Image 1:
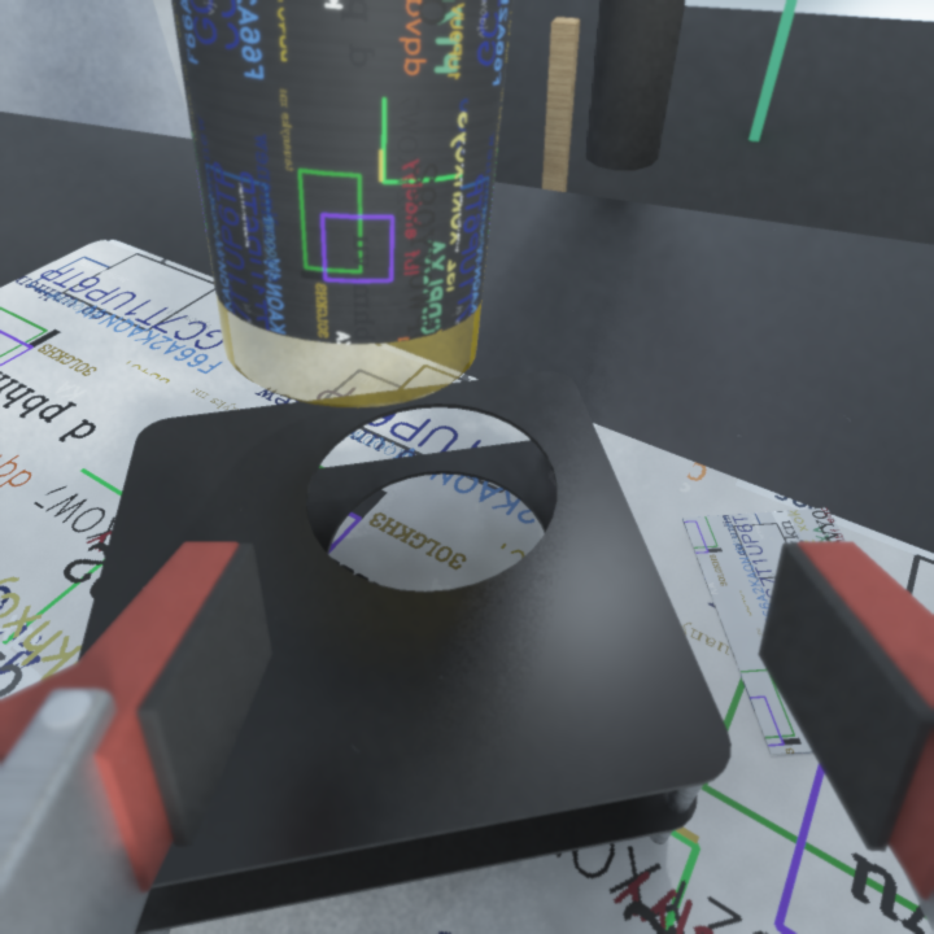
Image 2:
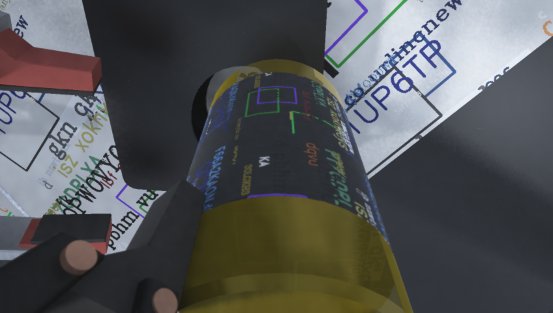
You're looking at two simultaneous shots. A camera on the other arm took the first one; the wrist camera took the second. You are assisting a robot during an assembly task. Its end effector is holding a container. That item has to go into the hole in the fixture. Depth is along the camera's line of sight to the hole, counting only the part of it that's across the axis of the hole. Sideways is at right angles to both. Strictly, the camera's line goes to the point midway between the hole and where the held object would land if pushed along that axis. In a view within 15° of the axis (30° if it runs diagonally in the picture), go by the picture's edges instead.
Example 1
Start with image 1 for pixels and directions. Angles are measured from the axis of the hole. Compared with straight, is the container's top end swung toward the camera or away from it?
The top end is swung away from the camera.
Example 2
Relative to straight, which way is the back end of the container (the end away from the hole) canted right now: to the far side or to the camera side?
Far side
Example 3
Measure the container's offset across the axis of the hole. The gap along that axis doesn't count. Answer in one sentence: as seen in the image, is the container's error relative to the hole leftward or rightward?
Its error is leftward.
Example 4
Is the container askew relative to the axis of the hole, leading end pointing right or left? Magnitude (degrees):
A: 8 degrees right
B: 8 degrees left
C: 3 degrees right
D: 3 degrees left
B
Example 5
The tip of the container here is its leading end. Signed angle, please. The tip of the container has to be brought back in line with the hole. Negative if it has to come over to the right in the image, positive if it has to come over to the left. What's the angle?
-8°
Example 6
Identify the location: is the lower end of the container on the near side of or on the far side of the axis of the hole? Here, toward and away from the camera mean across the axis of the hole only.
far side
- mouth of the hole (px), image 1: [432, 485]
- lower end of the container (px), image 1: [354, 344]
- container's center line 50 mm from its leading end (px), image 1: [350, 137]
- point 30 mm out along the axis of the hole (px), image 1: [424, 403]
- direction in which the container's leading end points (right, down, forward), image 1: [-0.09, 0.79, 0.61]
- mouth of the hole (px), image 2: [246, 124]
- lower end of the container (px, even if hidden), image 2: [277, 122]
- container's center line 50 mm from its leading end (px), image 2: [277, 188]
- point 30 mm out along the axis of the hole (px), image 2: [235, 146]
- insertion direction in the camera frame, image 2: [0.13, -0.45, 0.88]
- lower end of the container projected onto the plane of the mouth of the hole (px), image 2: [284, 100]
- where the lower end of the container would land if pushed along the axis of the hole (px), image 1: [370, 437]
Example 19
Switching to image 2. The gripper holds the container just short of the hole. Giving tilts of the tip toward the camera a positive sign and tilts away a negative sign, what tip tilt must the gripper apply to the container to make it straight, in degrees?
-4°
